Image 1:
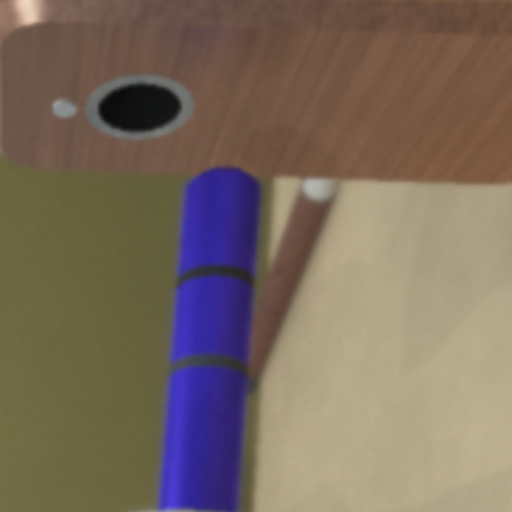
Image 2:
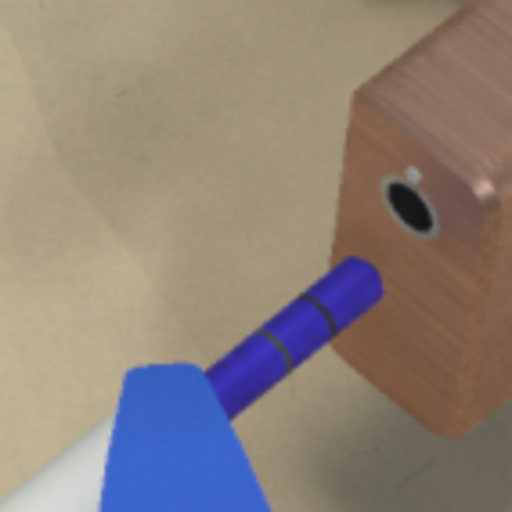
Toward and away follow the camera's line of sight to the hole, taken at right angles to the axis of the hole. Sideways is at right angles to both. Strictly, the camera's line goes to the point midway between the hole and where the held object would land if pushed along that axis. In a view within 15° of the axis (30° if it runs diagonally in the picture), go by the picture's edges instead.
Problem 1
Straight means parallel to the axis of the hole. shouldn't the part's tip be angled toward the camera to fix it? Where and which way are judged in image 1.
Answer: yes

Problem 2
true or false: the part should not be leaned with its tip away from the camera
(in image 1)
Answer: true

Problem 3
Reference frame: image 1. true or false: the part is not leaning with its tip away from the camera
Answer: false

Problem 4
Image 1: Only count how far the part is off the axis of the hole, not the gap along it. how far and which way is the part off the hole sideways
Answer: 7.2 mm right

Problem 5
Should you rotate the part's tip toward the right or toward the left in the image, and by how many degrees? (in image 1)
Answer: Toward the left, 3°

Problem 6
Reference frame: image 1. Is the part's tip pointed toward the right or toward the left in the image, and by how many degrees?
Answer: Toward the right, 3°

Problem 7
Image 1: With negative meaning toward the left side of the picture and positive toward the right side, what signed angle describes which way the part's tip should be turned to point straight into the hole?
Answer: -3°
